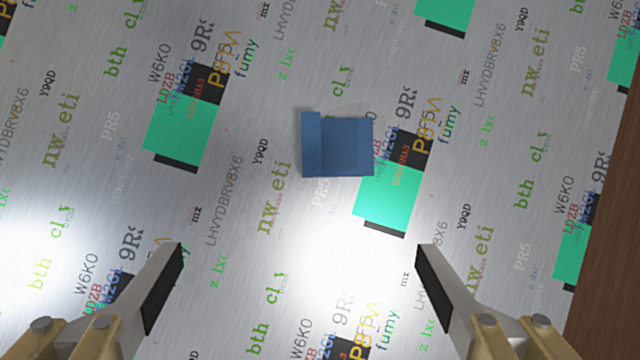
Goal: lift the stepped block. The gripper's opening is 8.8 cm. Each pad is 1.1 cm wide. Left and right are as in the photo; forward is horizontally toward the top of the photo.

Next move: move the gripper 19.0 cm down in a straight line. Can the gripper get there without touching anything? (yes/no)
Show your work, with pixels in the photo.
Path of the gripper's tip: [301, 254] to [301, 219]
Height above the table: 21.7 cm to 2.7 cm
Nothing is in the way.
Answer: yes
